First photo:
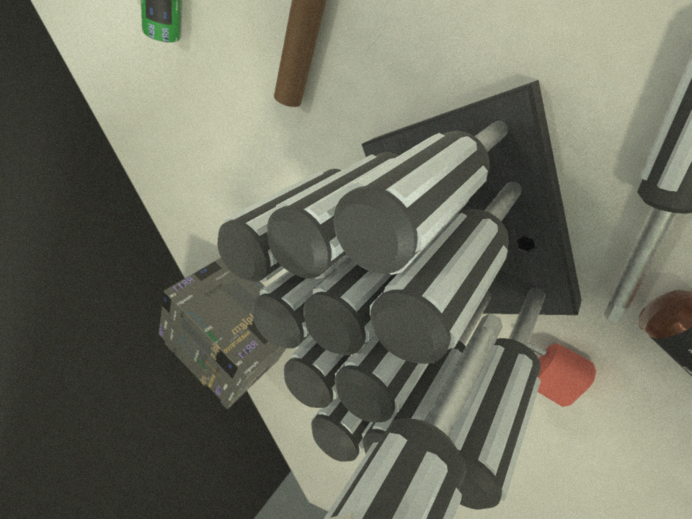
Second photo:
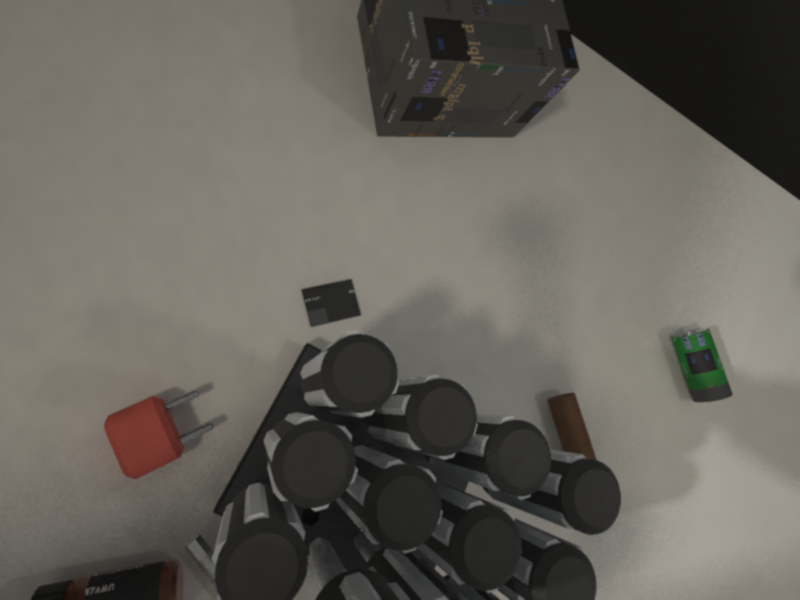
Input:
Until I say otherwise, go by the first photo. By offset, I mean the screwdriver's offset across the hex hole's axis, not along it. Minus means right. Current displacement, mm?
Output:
-2.8 mm
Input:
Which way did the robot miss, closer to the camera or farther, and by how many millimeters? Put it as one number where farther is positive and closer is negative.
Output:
+3.8 mm
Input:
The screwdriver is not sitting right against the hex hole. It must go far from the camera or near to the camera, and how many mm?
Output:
Near to the camera, by 3.8 mm.
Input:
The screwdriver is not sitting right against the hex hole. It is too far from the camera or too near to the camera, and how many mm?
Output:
Too far from the camera, by 3.8 mm.
